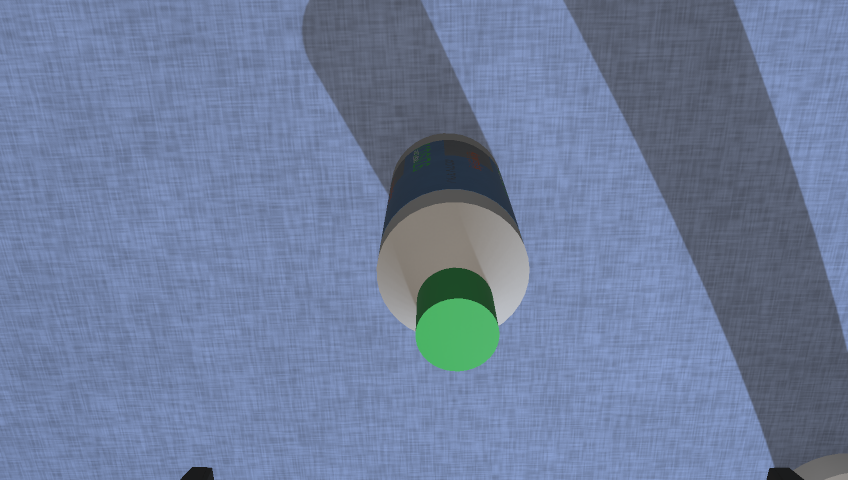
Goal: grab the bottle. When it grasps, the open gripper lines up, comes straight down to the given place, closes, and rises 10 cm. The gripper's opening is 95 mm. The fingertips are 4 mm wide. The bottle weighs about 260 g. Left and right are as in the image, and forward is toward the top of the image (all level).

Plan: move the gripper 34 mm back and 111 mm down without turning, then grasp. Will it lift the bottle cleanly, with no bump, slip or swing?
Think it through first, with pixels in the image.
Open fingertips: [322, 326] and [598, 326]
Their height above the table: 149 mm
Way in: clear.
The fingers overlap it by 8 mm from their tips.
Width at the pads: 27 mm
Once gripped, the pads press on it head-on.
Weight: about 260 g
Center of mass: [449, 231], 1 mm horizontally from the middle of where it's gripped
The pads can hold that.
Answer: Yes.
